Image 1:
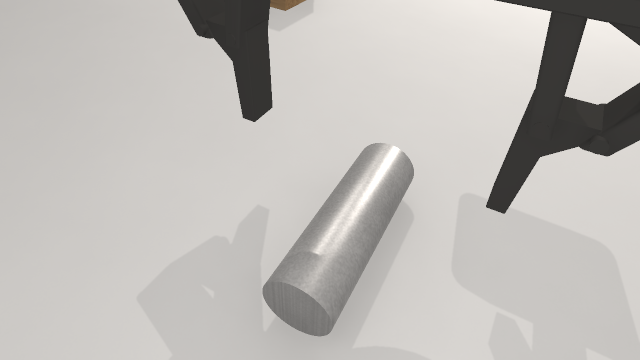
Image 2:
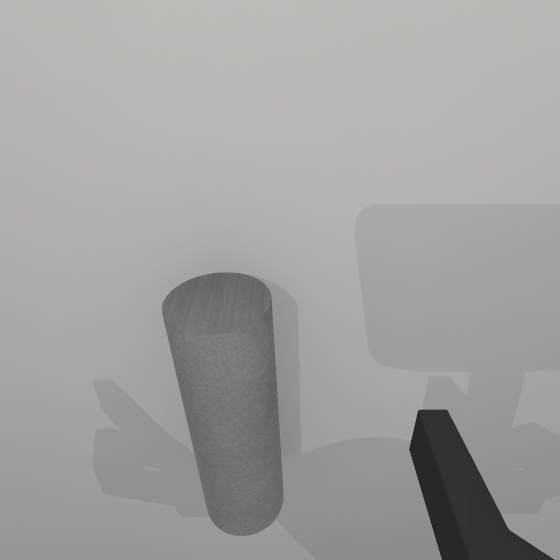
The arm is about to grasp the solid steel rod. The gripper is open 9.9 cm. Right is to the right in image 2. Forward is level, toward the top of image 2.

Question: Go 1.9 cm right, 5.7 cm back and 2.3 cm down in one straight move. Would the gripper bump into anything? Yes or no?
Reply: No
